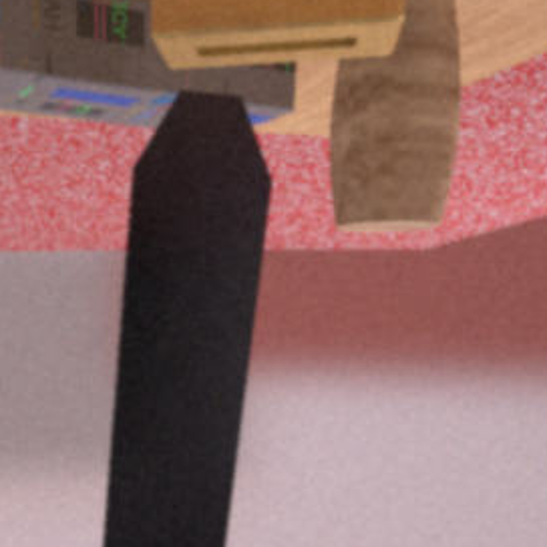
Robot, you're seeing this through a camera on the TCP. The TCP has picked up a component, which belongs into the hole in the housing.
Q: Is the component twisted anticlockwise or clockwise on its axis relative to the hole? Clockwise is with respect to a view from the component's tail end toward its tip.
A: Clockwise
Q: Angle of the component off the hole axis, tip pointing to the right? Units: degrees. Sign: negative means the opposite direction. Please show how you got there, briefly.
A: Tip at [210, 93]
30 mm back along its center line: [181, 377]
If it were straight, that would be at [205, 380]
The difference has a component of 25.5 px to the left
At about 8.78 px/mm, that's 25.5 / 8.78 = 2.9 mm
Its tail end leans asin(2.9 / 30) = 6° that way, so its tip points to the right
Final answer: 6
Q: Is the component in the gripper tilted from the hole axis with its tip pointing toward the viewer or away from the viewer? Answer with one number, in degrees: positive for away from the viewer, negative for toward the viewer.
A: -4
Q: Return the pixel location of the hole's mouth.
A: [275, 47]
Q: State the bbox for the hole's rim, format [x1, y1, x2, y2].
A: [195, 36, 357, 56]
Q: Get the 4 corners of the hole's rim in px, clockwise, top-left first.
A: [195, 48], [357, 36], [356, 46], [198, 56]
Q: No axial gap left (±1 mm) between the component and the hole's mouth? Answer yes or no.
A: No
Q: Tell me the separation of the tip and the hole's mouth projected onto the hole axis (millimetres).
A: 4.3 mm
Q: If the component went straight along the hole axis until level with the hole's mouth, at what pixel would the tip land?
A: [211, 49]
